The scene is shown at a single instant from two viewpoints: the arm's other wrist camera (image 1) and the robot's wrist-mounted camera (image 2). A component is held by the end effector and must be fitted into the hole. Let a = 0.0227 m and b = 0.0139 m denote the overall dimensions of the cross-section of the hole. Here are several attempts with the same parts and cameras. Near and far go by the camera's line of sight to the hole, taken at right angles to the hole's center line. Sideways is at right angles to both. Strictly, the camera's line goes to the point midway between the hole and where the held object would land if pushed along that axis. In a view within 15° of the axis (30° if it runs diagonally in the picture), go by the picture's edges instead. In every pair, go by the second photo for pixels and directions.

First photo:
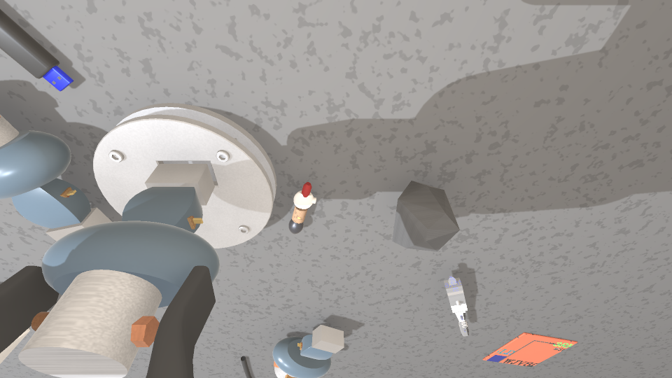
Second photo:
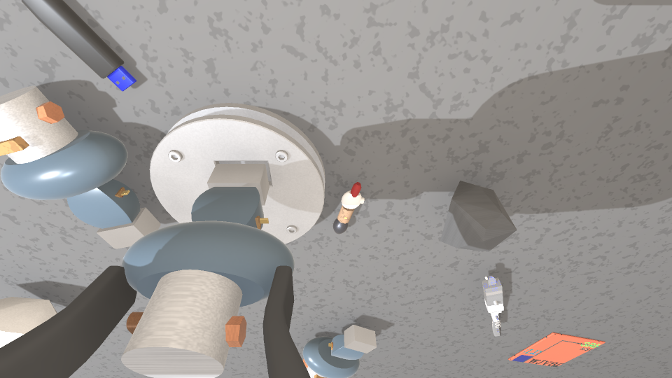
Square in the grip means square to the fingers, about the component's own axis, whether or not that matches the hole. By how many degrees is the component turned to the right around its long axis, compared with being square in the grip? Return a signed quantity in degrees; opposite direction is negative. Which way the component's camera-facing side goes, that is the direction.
0
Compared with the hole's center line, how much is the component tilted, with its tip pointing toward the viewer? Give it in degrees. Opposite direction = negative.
0
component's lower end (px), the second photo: (244, 174)
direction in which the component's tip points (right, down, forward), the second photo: [0.00, -0.65, 0.76]

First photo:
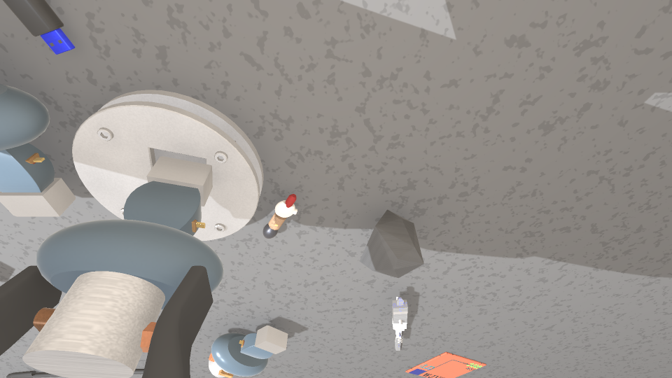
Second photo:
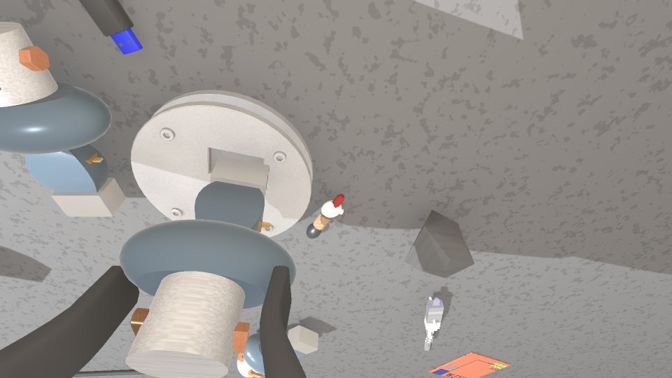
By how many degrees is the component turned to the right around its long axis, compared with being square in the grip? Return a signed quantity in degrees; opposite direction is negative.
14
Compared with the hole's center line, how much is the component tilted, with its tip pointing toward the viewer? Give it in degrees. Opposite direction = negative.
1
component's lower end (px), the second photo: (244, 171)
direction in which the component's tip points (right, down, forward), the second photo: [0.00, -0.68, 0.74]

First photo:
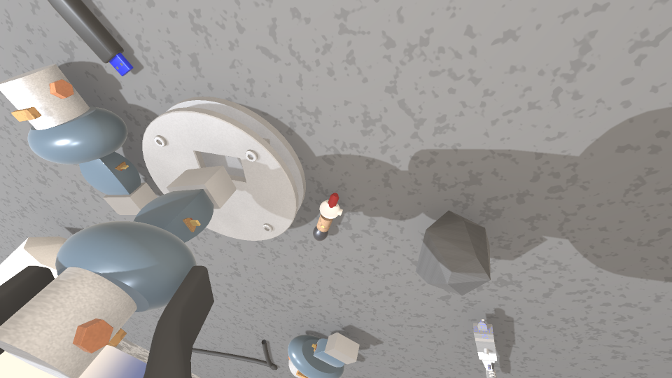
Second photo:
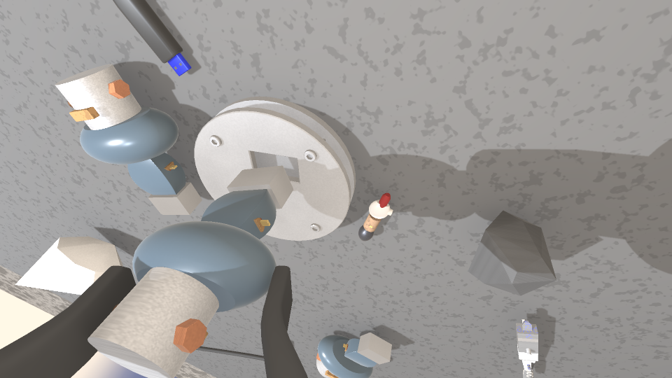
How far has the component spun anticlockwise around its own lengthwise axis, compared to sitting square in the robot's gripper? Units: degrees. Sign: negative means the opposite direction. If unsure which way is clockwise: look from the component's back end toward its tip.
18
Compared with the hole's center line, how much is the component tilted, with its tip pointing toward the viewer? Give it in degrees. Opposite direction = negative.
0
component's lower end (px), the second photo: (268, 178)
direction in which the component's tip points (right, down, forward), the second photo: [0.29, -0.61, 0.73]
